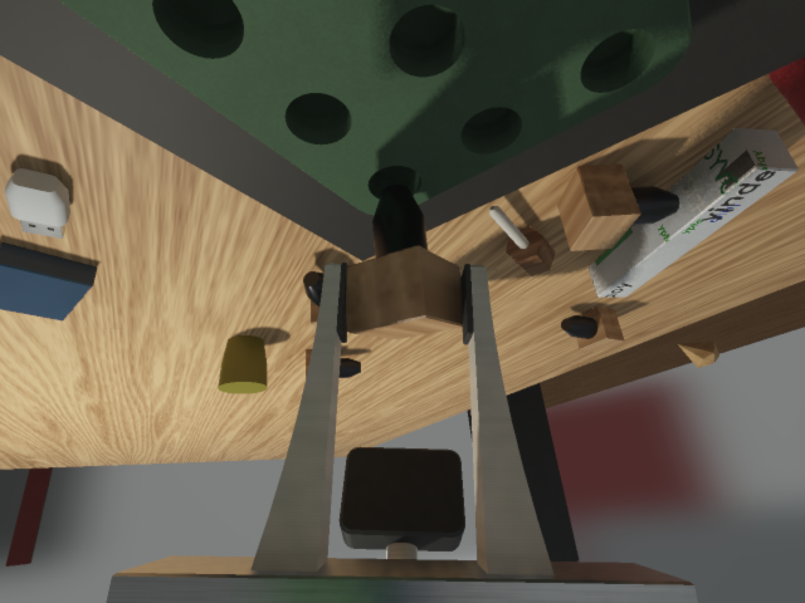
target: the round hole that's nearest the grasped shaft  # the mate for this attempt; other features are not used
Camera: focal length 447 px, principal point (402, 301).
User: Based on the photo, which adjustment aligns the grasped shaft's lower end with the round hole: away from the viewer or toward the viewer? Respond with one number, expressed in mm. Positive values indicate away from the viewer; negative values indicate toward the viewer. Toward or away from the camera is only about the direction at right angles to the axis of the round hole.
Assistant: -0.7

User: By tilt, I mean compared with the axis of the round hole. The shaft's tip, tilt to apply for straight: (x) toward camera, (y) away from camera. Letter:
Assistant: y
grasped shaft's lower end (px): (395, 191)
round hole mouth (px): (394, 184)
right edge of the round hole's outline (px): (421, 181)
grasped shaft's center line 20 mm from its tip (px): (402, 258)
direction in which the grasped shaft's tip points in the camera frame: [-0.09, -0.97, 0.23]
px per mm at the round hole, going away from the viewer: 2.3
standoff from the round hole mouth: 1.9 mm
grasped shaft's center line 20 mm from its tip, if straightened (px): (401, 251)
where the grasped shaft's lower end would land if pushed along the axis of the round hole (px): (395, 186)
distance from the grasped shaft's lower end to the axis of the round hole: 0.7 mm
